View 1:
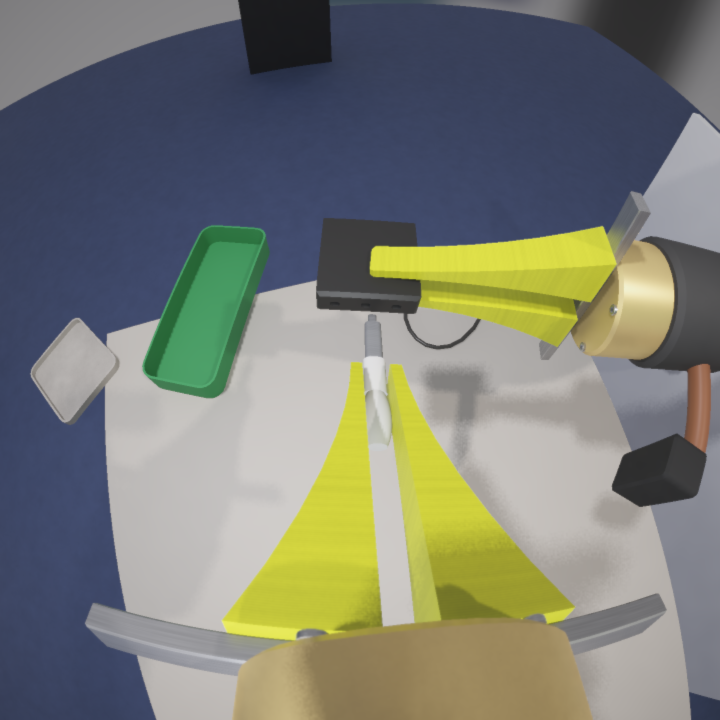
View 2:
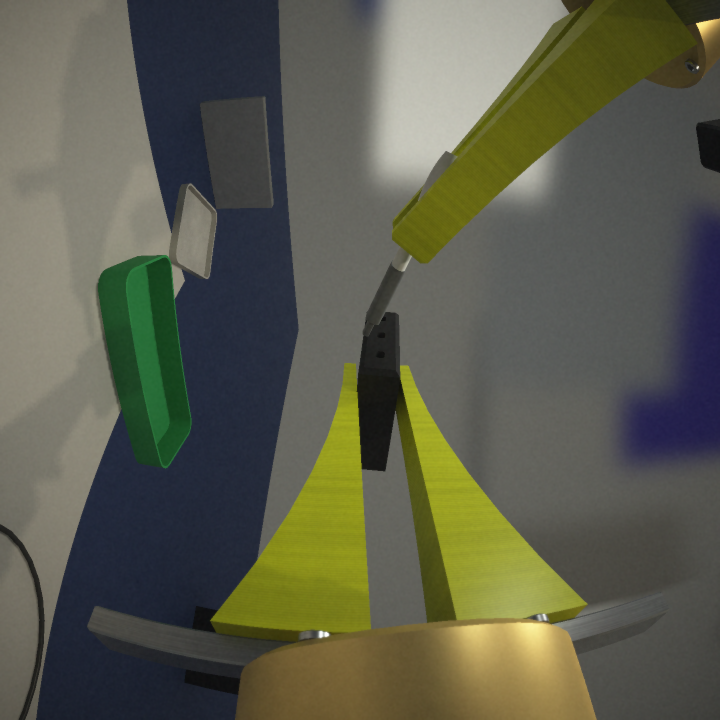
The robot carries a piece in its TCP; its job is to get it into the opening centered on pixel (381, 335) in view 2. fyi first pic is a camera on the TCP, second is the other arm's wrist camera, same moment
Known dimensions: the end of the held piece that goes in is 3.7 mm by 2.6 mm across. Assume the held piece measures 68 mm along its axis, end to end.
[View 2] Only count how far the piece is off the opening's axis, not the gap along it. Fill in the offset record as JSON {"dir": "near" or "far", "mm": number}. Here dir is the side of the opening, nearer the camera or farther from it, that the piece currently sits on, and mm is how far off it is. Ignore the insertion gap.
{"dir": "near", "mm": 3.3}

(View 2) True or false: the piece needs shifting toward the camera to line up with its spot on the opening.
False

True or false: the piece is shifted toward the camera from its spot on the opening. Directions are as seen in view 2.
True

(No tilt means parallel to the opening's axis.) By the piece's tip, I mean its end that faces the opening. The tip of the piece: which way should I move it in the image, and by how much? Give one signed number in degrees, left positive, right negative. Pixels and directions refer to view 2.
-18.9°

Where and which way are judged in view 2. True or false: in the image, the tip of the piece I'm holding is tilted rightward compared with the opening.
False

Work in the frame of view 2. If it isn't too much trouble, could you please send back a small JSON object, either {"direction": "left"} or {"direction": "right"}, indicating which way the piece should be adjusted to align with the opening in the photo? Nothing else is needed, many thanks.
{"direction": "right"}
